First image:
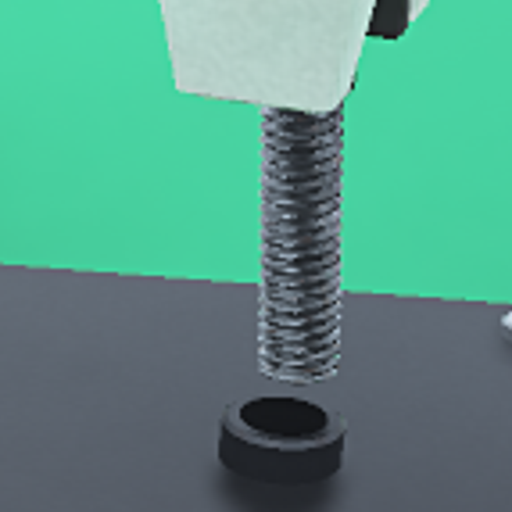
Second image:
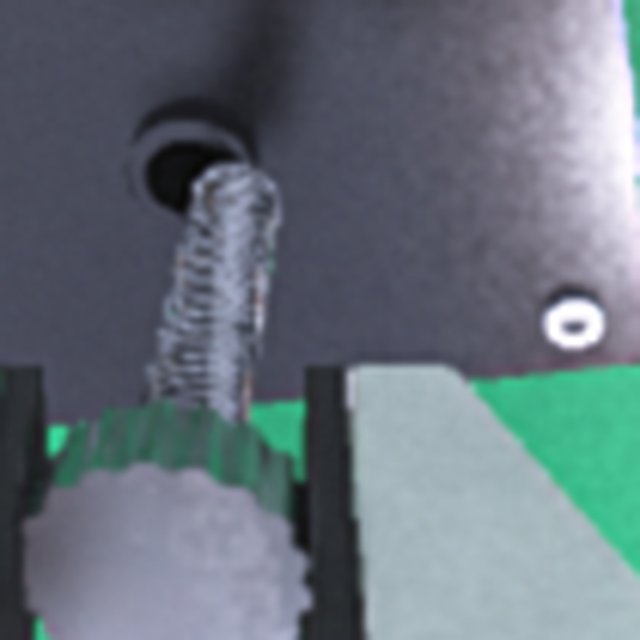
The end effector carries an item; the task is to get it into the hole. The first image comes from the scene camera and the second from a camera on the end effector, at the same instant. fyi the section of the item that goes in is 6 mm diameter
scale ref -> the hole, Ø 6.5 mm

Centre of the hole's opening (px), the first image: (283, 416)
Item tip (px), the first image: (299, 368)
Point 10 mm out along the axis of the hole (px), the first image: (296, 292)
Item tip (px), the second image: (236, 201)
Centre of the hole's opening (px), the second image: (189, 178)
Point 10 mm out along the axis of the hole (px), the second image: (169, 267)
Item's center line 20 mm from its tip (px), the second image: (201, 379)
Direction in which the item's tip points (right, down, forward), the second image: [0.09, -0.47, 0.88]
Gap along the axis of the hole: 2 mm
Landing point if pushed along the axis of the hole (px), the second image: (239, 181)
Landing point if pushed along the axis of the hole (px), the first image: (296, 396)

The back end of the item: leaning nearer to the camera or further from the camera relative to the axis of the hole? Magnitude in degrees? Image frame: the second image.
5° nearer

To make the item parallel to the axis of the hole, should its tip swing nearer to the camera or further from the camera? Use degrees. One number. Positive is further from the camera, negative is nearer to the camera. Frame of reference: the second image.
-5

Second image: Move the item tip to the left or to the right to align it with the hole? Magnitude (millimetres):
3 mm left

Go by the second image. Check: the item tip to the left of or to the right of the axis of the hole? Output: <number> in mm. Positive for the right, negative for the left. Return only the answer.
3
